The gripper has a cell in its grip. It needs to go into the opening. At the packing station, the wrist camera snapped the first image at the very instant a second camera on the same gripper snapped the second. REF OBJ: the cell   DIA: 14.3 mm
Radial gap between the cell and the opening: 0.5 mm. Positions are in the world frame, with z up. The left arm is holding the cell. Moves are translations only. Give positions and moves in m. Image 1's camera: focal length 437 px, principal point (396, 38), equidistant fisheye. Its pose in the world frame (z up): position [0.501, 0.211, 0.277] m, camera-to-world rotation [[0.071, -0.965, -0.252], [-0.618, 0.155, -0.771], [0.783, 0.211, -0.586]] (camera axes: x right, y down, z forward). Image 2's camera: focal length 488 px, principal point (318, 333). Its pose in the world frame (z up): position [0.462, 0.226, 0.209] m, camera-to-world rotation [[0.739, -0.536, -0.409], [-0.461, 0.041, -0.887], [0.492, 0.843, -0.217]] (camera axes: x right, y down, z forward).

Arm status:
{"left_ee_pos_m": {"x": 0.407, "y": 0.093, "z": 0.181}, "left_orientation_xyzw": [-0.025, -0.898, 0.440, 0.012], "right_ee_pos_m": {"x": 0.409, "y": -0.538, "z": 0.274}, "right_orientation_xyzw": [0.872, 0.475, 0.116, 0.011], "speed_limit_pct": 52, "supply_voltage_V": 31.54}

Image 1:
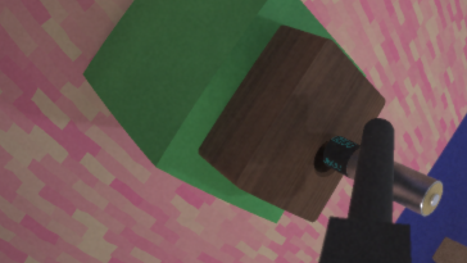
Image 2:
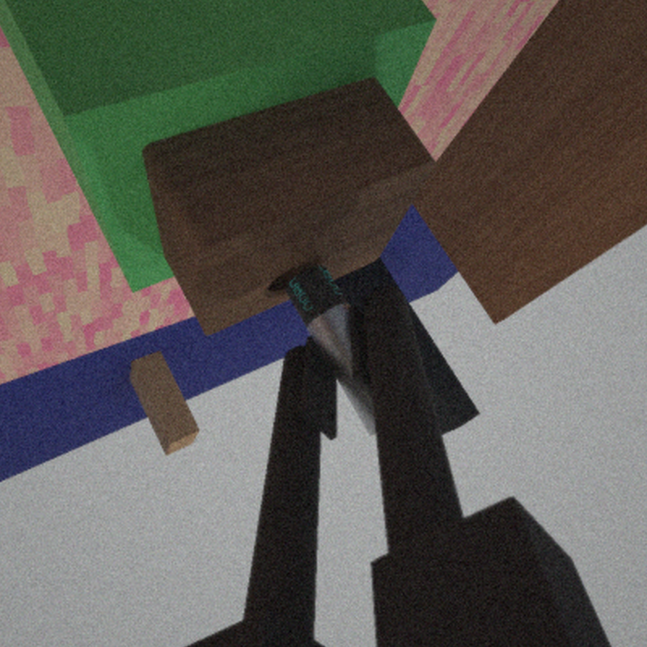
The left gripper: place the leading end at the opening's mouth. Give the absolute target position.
{"x": 0.403, "y": 0.095, "z": 0.179}
